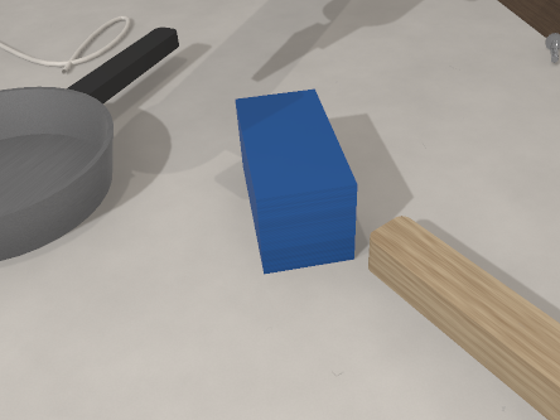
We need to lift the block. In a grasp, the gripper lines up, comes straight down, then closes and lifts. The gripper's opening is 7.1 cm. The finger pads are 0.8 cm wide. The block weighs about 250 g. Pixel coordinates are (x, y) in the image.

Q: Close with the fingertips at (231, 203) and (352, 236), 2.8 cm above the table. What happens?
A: It slips out as the fingers close.
